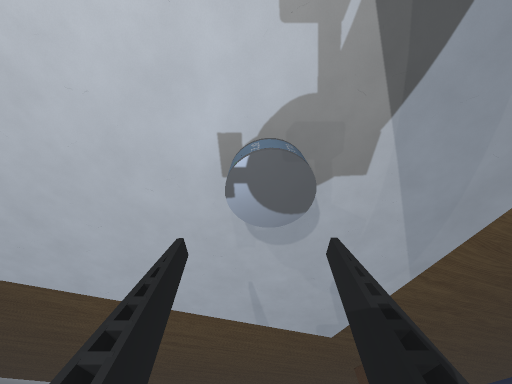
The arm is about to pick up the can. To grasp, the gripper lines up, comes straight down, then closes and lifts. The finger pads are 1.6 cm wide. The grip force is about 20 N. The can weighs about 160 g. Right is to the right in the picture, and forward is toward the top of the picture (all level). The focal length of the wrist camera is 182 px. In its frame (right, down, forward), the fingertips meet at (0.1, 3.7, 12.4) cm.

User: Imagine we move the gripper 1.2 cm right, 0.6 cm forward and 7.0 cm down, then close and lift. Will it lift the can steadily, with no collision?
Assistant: Yes.
